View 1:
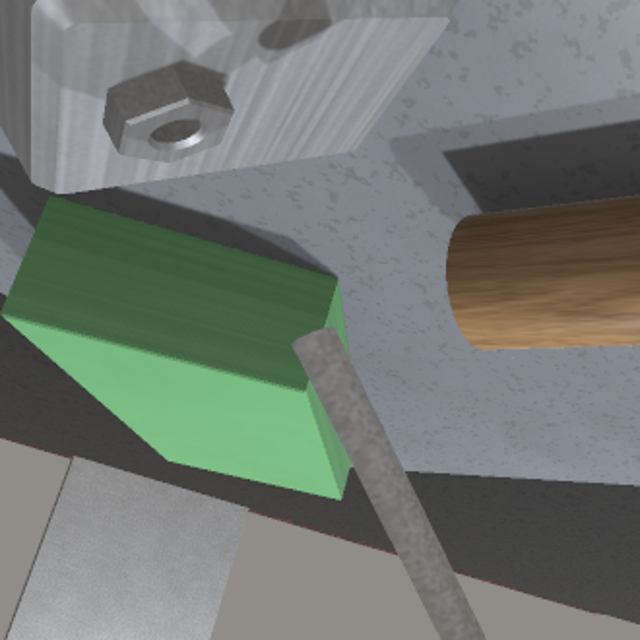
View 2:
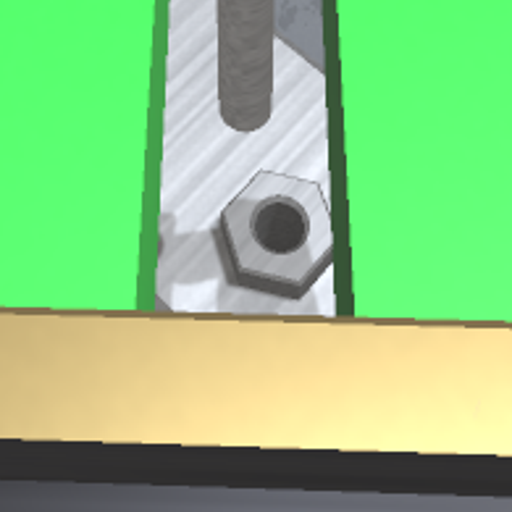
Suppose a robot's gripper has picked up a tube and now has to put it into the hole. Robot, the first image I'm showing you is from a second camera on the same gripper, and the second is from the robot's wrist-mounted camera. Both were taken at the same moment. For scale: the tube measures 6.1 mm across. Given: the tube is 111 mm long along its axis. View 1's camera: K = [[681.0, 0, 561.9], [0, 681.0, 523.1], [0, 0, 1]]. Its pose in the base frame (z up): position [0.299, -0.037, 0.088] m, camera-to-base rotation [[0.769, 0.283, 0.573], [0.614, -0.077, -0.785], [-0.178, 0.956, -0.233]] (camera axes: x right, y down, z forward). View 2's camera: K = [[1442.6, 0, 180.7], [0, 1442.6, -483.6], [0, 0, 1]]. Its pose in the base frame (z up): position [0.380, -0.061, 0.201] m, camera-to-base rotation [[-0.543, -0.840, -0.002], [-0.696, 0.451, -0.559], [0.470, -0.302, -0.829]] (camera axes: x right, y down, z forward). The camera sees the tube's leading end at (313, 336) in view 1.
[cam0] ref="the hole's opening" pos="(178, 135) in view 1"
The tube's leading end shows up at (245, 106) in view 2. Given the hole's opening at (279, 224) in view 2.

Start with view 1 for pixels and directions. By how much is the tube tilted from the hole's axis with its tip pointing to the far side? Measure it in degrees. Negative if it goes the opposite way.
0

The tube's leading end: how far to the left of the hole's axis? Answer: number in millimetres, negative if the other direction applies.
-3.9

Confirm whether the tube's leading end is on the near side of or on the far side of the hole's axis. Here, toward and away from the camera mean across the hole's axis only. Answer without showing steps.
near side

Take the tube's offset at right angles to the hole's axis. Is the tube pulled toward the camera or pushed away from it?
pulled
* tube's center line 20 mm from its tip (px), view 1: (380, 470)
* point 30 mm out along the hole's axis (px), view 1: (291, 357)
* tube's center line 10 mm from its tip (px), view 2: (245, 57)
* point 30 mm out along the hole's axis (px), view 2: (284, 93)
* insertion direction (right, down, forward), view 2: [0.03, 0.79, 0.61]
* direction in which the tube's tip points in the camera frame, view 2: [0.03, 0.79, 0.61]
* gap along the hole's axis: 28.8 mm
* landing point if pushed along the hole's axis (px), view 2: (244, 231)
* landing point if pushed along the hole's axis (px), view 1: (204, 117)
